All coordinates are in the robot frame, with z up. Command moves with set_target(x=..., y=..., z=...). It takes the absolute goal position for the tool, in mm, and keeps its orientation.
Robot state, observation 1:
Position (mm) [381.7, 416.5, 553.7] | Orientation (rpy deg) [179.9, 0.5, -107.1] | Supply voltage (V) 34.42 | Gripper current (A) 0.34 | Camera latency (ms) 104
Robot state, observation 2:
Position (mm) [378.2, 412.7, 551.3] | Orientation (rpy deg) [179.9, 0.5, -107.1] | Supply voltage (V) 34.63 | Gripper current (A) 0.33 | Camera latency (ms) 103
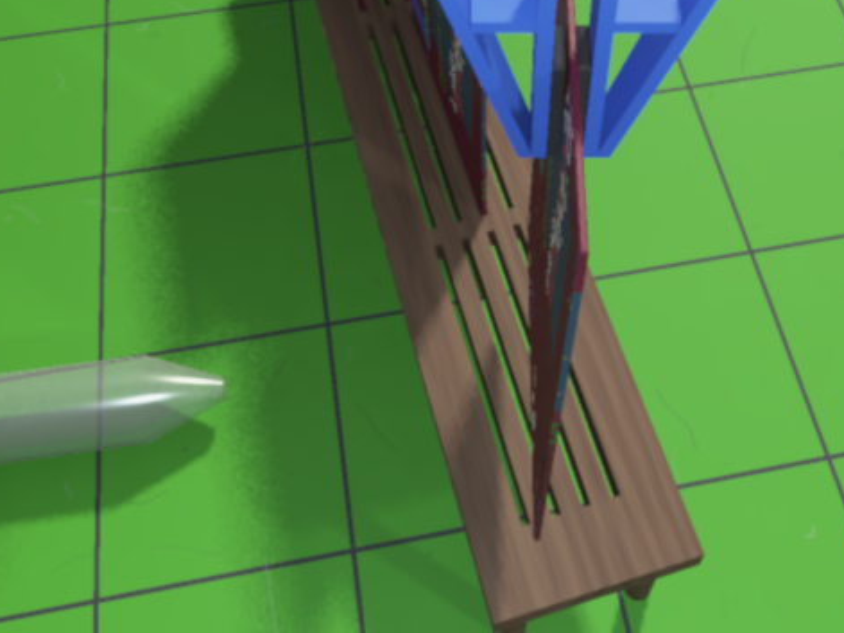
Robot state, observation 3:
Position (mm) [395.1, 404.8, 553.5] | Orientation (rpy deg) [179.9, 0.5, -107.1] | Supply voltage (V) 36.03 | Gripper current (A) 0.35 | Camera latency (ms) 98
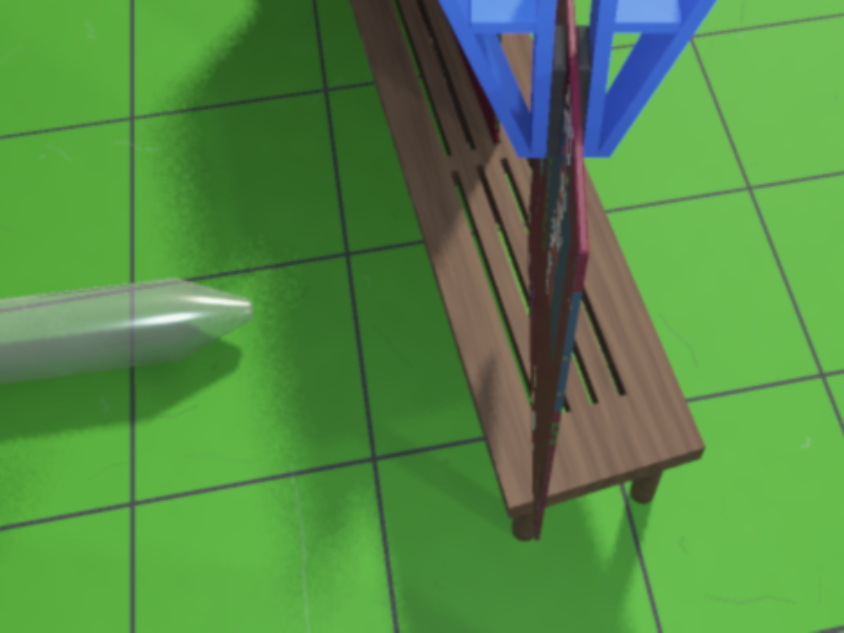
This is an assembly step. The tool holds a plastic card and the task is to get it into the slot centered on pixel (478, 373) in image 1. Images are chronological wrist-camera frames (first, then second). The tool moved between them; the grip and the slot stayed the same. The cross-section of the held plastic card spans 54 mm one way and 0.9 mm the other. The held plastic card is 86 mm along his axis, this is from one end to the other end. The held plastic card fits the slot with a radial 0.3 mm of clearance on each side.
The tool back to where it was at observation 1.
set_target(x=381.7, y=416.5, z=553.7)
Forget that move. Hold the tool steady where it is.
set_target(x=395.1, y=404.8, z=553.5)
